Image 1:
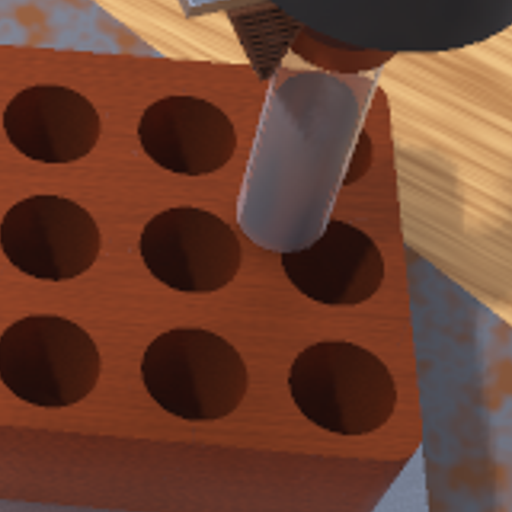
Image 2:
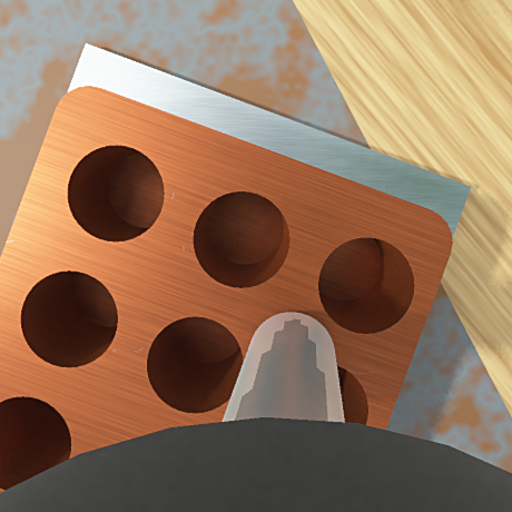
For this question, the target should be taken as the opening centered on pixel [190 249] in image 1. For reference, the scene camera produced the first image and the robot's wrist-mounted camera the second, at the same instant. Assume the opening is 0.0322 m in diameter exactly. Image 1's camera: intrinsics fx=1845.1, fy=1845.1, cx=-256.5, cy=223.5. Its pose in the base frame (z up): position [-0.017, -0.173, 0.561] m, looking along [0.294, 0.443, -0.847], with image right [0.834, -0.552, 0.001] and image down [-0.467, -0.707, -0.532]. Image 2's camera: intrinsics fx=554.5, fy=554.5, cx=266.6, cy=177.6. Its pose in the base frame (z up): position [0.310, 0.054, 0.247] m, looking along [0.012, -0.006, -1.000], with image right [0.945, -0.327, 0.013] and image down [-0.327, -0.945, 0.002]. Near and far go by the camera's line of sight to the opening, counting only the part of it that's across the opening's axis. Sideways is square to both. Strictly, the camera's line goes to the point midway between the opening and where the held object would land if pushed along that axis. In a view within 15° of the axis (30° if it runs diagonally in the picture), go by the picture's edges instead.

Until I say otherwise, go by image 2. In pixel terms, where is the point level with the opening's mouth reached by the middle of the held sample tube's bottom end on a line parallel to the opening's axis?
(291, 352)
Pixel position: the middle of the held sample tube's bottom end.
(291, 353)
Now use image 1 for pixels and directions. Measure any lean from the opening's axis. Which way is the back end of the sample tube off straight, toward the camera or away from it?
Toward the camera, by 3°.
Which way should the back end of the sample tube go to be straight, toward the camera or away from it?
Away from the camera, by 3°.
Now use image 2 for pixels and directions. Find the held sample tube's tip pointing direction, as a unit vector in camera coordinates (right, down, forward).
[0.08, 0.00, 1.00]
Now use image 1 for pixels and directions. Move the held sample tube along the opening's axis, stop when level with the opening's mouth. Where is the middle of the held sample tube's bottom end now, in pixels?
(280, 217)
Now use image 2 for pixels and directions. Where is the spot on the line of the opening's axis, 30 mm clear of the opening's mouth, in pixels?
(182, 401)
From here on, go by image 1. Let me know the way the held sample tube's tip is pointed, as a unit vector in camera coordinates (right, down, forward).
[0.09, 0.51, 0.86]
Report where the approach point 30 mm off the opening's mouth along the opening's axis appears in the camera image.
(211, 197)
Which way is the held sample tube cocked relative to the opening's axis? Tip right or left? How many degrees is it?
4° right
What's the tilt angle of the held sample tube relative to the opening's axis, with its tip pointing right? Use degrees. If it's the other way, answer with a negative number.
4
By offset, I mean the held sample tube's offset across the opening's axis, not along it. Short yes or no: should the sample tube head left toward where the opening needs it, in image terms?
Yes
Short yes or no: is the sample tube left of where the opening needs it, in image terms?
No
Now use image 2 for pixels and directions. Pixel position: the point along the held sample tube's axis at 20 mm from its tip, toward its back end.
(289, 375)
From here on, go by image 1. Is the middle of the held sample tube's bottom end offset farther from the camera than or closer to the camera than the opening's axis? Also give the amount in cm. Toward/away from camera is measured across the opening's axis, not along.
2.42 cm farther
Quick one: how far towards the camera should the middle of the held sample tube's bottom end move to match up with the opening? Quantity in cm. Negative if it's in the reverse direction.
2.42
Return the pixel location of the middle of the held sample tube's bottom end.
(281, 215)
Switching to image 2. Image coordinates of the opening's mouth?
(195, 365)
